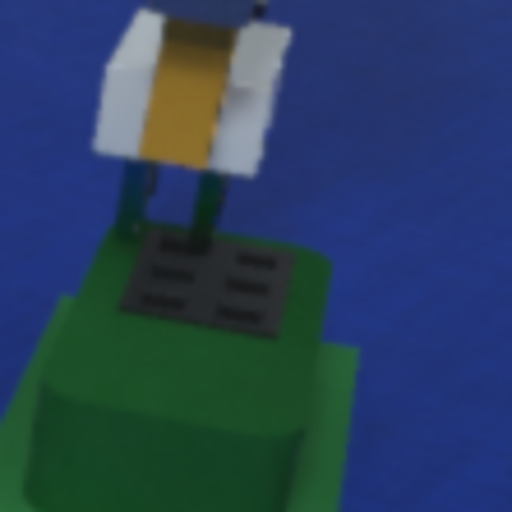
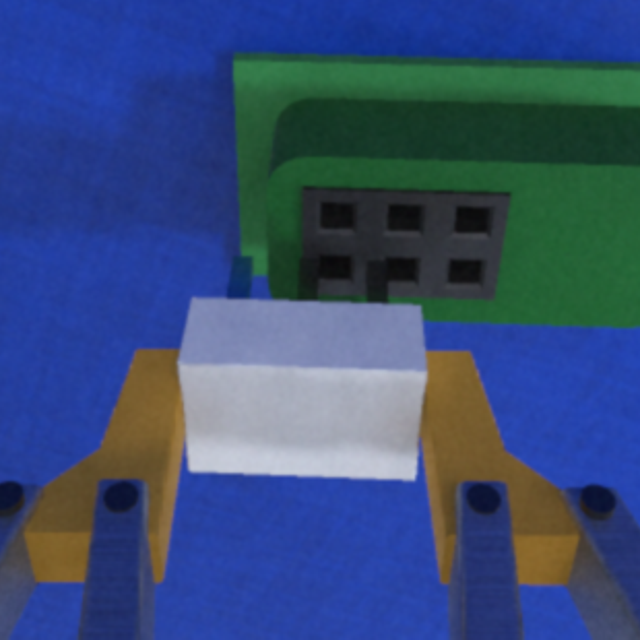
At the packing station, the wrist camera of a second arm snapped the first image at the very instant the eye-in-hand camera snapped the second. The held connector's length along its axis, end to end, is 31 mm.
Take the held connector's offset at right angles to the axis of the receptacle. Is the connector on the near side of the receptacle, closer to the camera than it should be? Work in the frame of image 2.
No
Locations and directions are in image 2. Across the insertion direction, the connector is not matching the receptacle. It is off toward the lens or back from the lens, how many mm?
Back from the lens, 8.2 mm.
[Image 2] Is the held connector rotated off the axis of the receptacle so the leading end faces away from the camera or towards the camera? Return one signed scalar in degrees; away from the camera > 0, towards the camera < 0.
0
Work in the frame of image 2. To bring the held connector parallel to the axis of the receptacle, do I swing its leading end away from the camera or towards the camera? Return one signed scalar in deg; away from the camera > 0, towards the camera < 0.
0
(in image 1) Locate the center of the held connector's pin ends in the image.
[170, 219]
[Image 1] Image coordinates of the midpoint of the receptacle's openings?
[209, 277]
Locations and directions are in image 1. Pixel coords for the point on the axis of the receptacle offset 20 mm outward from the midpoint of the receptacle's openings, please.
[232, 163]
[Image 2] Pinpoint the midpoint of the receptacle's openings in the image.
[401, 246]
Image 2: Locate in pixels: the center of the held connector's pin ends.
[309, 290]
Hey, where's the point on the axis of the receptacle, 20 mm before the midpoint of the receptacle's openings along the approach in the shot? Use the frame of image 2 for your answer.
[407, 325]
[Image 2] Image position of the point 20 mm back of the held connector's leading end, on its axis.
[304, 372]
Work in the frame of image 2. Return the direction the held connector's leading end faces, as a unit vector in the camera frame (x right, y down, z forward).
[0.04, -0.54, 0.84]
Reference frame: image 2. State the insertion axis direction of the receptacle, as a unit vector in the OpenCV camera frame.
[0.04, -0.54, 0.84]
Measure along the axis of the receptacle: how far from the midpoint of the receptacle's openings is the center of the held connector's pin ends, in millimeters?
2.7 mm
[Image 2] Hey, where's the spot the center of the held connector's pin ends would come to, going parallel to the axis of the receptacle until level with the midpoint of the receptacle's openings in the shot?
[310, 280]
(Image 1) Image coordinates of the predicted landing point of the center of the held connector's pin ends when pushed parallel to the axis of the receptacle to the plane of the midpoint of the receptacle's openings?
[167, 233]
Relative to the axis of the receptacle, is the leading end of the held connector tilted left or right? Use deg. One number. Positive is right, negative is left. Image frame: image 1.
0
